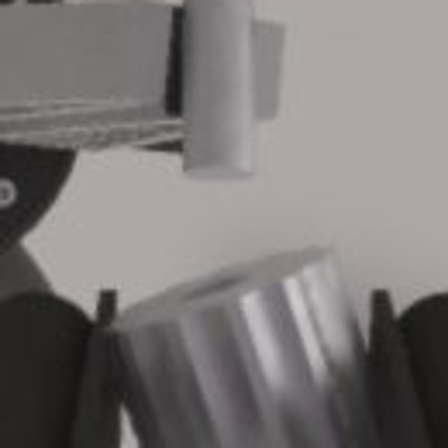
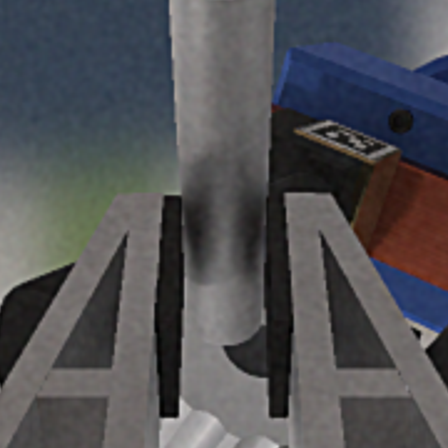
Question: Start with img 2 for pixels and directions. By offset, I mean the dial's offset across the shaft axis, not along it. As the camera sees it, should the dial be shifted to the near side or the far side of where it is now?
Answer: the near side
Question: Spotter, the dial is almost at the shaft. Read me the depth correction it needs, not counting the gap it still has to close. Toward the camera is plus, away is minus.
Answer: +4.6 mm
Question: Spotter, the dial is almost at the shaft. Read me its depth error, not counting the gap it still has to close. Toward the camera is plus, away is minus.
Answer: -4.6 mm
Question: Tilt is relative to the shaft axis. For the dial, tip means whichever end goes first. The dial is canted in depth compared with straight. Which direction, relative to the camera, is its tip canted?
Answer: Away from the camera
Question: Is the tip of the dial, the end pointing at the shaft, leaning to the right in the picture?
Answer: Yes
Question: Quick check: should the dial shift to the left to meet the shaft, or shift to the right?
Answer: It should shift to the left.
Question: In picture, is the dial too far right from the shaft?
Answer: Yes
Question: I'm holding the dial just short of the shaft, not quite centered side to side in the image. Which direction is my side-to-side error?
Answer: Rightward.
